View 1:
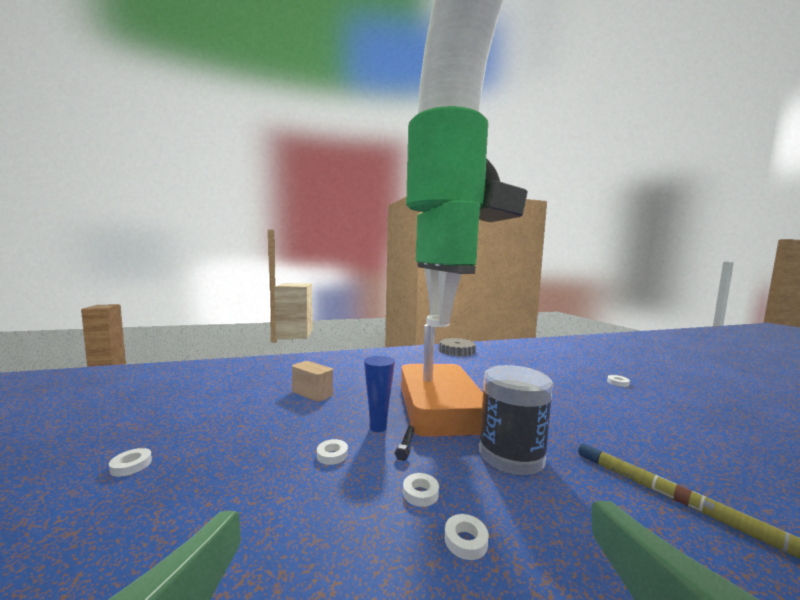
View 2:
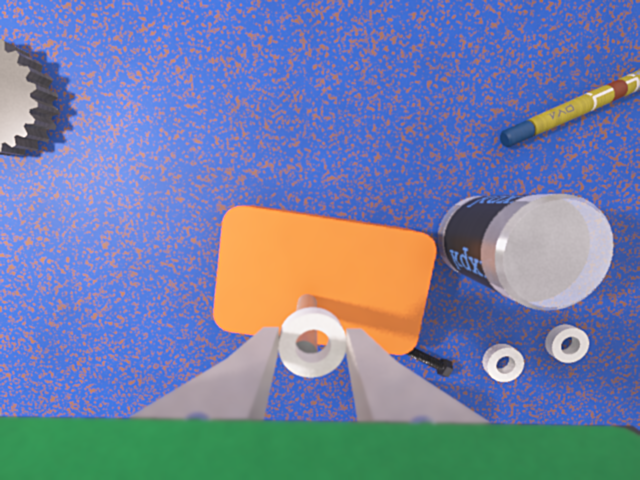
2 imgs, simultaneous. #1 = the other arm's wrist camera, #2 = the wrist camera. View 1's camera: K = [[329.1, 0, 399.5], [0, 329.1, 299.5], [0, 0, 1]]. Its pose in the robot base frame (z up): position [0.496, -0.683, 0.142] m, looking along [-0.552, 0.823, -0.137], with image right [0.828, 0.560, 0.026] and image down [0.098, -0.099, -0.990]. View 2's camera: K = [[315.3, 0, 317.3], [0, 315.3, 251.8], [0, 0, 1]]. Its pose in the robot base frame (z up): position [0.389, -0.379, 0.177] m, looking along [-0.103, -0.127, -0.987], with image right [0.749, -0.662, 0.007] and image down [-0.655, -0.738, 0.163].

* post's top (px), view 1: (429, 325)
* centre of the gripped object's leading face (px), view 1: (437, 323)
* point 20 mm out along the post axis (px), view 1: (430, 304)
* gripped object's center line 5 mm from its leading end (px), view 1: (438, 318)
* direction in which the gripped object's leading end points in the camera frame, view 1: [-0.03, 0.97, 0.23]
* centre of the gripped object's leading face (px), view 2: (311, 337)
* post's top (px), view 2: (303, 354)
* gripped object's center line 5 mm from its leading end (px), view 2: (312, 344)
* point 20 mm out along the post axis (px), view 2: (300, 389)
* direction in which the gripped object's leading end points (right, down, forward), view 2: [-0.10, -0.18, 0.98]
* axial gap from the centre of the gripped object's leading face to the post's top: 1.9 mm
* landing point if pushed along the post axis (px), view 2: (311, 335)
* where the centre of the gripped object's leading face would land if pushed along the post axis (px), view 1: (437, 325)
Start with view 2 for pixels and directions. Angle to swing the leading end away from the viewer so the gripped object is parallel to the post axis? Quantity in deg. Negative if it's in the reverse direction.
0.8
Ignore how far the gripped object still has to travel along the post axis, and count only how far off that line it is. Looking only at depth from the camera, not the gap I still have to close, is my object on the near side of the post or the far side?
It's on the near side.
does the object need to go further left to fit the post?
yes
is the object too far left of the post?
no
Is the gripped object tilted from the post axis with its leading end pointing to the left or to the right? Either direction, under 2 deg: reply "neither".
left
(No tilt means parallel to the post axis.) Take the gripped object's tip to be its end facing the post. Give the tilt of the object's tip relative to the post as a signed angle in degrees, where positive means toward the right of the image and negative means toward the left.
-5.1°
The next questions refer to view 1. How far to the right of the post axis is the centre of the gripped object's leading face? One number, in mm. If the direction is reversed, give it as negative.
7.3
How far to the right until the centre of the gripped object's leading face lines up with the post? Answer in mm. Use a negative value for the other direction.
-7.3
